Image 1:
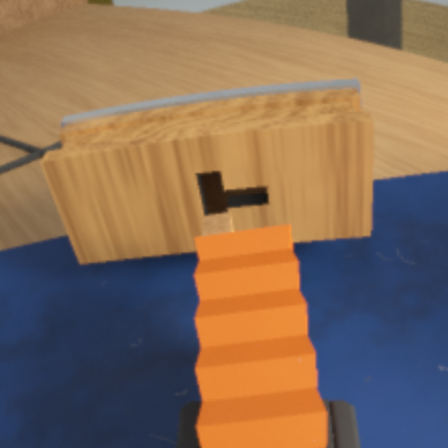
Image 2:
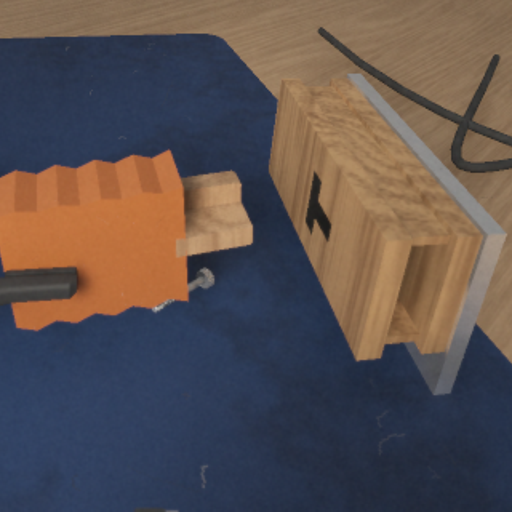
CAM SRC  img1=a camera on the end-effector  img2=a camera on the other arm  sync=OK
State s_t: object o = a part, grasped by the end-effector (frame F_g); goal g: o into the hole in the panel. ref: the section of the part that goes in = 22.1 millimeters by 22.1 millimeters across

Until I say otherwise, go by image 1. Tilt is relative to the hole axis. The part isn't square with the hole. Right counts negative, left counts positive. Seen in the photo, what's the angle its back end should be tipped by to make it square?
4°
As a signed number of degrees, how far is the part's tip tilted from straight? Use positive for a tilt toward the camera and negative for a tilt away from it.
+5°
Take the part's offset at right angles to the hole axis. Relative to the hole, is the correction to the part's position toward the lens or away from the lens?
Away from the lens
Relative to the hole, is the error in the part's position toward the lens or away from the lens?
Toward the lens
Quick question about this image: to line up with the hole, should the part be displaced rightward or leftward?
It should be displaced leftward.
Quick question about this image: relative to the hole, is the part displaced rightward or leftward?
It's displaced rightward.
